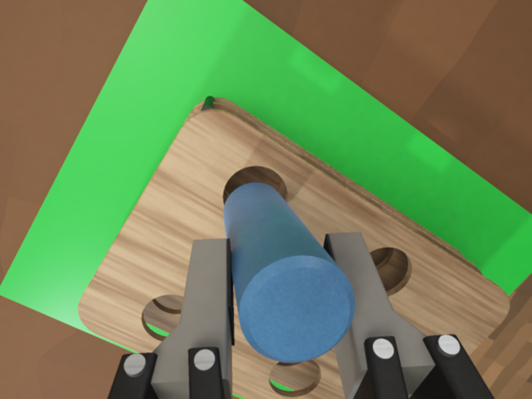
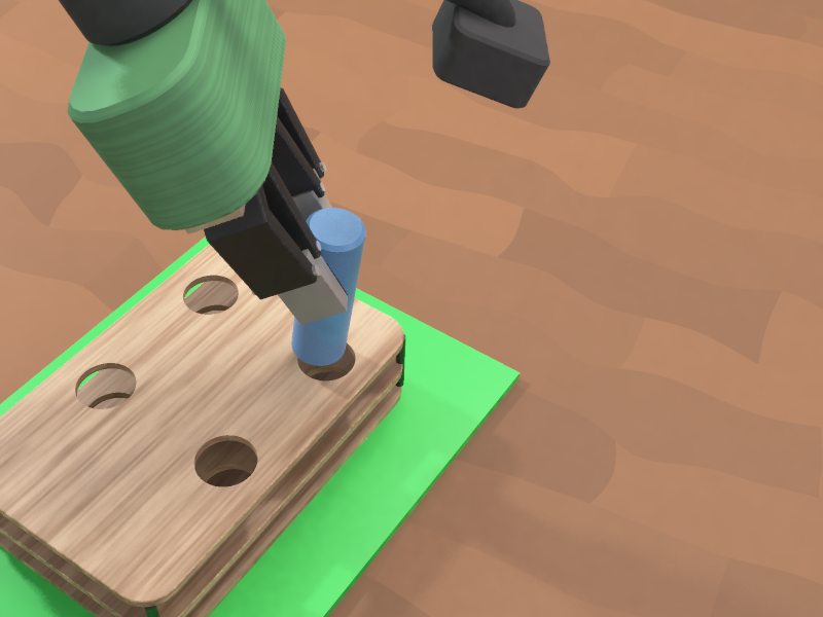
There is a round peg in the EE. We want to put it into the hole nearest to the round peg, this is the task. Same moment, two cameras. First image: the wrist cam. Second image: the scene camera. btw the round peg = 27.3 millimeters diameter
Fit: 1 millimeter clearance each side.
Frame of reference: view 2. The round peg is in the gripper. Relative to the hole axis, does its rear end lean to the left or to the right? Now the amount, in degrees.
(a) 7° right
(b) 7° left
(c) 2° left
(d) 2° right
a
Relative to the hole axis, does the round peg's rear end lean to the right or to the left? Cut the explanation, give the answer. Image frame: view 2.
right
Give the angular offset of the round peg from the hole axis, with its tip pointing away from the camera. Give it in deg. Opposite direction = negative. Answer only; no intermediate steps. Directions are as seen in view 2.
+4
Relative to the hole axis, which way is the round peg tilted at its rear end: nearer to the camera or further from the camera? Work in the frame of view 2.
nearer
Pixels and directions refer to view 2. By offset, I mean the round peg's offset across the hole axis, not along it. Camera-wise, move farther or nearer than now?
Nearer
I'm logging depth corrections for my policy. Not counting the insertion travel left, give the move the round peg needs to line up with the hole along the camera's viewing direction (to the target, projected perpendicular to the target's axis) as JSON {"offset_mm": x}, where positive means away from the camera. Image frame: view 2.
{"offset_mm": -1.4}
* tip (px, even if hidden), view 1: (254, 212)
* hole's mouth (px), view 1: (255, 197)
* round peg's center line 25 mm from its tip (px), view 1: (262, 230)
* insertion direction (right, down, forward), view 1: [-0.08, -0.36, 0.93]
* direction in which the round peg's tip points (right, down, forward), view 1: [-0.13, -0.24, 0.96]
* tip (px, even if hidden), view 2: (318, 346)
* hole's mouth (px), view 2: (326, 358)
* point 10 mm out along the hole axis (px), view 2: (326, 345)
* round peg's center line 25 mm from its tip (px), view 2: (322, 315)
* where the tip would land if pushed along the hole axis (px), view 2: (318, 356)
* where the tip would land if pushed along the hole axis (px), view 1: (253, 205)
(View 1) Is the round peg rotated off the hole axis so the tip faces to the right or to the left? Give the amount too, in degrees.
4° left
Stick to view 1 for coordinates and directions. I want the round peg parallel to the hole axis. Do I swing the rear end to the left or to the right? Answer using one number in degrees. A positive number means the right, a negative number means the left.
-4
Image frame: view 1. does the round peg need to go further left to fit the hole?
no
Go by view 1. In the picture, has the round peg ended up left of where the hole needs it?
Yes
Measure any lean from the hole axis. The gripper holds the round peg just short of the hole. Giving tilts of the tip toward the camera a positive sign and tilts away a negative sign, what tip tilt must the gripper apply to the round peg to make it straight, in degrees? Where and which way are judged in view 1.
+6°
